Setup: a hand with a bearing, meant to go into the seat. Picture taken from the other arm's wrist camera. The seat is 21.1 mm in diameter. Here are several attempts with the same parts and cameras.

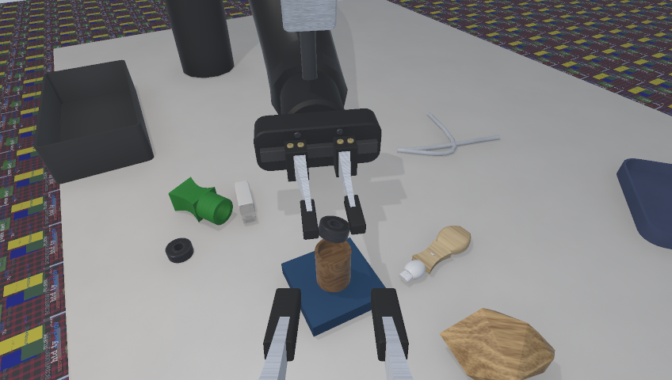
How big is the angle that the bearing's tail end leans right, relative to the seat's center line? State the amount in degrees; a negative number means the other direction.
13.6
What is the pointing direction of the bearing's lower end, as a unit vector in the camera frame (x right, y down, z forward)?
[-0.23, 0.88, 0.43]

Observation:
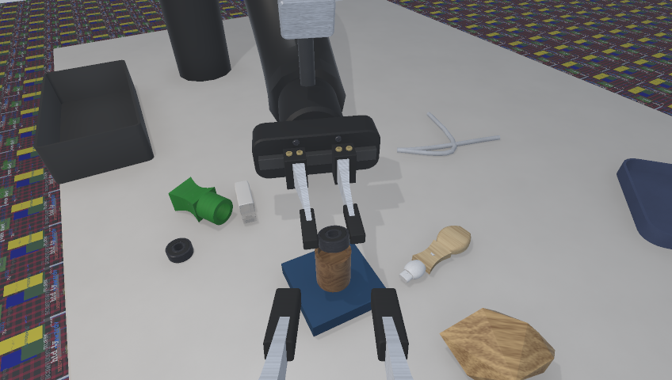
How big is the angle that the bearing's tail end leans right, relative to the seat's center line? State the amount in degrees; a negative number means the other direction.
-4.1
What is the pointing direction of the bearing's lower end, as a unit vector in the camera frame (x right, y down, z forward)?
[0.08, 0.89, 0.45]

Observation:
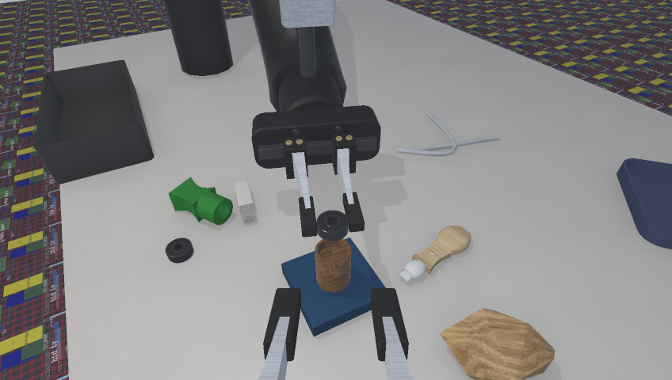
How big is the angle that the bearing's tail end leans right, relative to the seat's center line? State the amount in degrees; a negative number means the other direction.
0.0
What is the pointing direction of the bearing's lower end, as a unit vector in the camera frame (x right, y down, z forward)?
[0.01, 0.76, 0.65]

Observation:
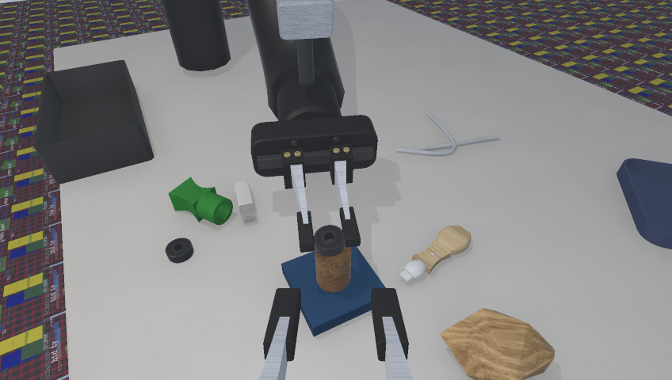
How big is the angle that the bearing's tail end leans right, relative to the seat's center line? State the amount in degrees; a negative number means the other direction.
-4.3
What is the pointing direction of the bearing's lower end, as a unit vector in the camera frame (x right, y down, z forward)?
[0.08, 0.68, 0.73]

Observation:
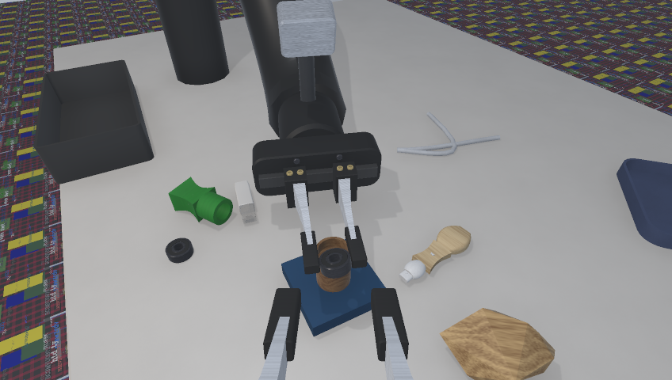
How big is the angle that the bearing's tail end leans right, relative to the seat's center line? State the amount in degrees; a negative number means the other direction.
-8.4
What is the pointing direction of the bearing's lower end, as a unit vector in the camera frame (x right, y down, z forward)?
[0.15, 0.85, 0.51]
